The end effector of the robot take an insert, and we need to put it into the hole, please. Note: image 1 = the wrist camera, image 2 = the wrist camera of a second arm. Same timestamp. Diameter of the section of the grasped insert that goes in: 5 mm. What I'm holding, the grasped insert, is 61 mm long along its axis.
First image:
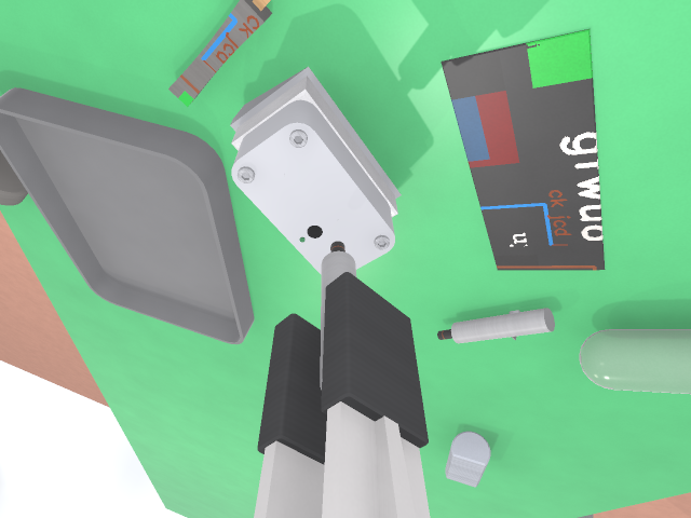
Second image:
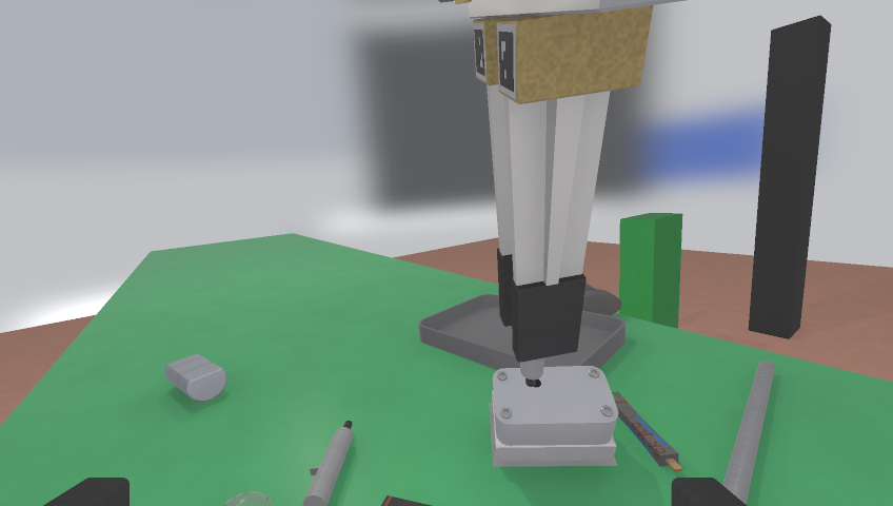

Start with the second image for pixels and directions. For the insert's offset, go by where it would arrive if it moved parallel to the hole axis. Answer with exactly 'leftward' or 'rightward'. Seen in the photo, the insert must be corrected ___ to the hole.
rightward

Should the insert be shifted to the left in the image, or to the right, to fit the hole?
It should be shifted to the right.

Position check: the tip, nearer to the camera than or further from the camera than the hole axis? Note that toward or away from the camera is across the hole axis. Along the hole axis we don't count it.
Nearer

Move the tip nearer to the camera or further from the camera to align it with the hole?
Further
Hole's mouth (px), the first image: [314, 231]
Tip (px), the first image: [337, 246]
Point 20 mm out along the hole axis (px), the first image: [312, 265]
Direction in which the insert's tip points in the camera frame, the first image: [-0.03, -0.58, 0.82]
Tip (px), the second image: [530, 382]
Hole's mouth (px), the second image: [535, 382]
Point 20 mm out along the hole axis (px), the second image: [537, 358]
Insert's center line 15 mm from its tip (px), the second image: [532, 364]
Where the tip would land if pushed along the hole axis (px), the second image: [529, 394]
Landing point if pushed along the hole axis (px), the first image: [337, 230]

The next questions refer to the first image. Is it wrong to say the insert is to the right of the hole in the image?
No

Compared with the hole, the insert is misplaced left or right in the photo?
Right
